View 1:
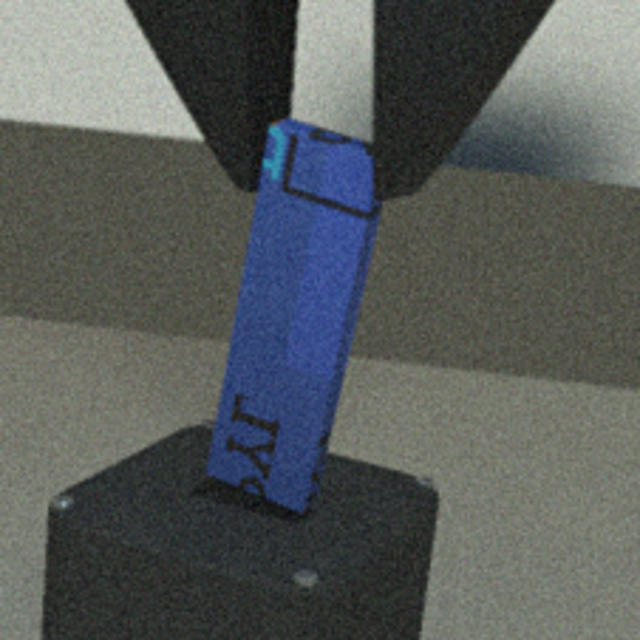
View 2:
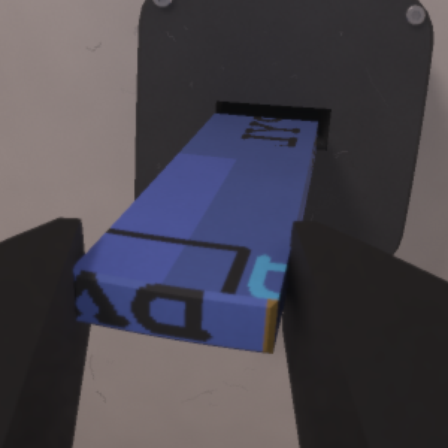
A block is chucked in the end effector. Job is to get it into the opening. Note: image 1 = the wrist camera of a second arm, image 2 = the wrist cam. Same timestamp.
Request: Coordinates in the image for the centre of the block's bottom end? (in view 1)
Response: (260, 488)
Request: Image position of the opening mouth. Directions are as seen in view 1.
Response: (252, 501)
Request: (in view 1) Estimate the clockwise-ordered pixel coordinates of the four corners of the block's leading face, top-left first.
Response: (210, 475), (222, 465), (312, 502), (300, 513)
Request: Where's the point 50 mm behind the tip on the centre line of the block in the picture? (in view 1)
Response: (304, 273)
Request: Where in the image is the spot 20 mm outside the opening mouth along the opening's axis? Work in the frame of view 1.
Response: (261, 413)
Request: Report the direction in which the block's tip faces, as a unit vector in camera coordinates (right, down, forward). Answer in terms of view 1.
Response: [-0.16, 0.88, 0.44]
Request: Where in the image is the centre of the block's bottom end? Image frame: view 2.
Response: (265, 132)
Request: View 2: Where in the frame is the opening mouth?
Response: (272, 126)
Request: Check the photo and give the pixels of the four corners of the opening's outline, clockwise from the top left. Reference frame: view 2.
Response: (216, 100), (331, 108), (326, 150), (213, 142)
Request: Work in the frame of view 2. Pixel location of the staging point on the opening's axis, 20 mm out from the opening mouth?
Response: (272, 160)
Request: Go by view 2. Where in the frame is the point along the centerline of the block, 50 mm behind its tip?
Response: (221, 218)
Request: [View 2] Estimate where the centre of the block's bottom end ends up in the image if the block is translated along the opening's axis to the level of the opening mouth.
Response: (265, 127)
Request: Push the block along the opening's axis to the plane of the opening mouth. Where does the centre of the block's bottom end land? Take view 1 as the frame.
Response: (259, 502)
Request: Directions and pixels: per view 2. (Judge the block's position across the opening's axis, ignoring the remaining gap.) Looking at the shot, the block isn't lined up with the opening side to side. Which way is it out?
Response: Left
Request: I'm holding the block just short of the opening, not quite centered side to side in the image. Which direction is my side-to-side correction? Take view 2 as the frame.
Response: Rightward.
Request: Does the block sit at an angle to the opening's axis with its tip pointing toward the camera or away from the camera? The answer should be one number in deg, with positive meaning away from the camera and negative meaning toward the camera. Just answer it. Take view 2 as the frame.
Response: 5
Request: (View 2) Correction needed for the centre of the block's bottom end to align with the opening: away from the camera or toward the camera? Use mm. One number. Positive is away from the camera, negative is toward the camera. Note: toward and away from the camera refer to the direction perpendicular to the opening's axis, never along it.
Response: 0
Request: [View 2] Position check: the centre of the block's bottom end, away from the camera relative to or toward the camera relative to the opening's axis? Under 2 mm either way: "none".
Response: none
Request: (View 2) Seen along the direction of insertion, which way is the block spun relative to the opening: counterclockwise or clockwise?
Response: It's spun counterclockwise.
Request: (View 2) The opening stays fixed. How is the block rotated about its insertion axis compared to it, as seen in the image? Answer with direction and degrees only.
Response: counterclockwise 2 degrees
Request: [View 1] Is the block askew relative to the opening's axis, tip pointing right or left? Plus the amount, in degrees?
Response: left, 5 degrees
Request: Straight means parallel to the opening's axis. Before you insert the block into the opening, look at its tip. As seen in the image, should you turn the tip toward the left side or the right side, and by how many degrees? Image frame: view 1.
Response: The right side, 5 degrees
